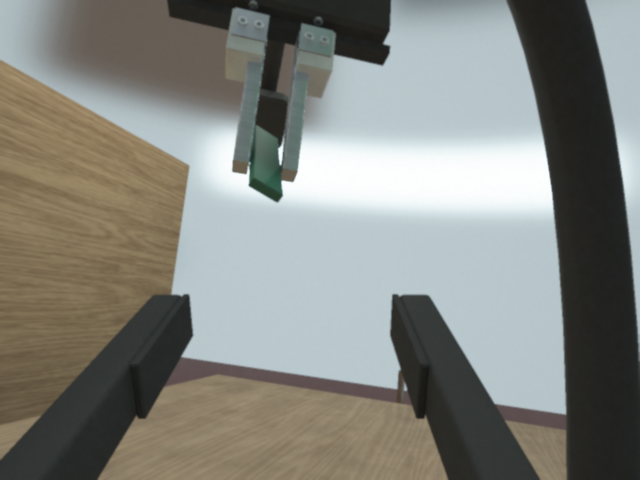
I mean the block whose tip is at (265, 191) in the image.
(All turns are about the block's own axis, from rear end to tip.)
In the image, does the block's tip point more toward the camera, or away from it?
Toward
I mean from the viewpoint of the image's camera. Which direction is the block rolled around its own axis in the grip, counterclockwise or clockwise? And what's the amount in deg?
24° clockwise
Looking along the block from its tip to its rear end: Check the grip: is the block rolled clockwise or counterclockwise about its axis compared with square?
Clockwise
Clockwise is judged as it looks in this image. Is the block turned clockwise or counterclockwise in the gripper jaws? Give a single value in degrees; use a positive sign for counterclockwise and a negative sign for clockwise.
-24
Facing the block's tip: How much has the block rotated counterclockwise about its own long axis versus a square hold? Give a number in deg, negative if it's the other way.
-24
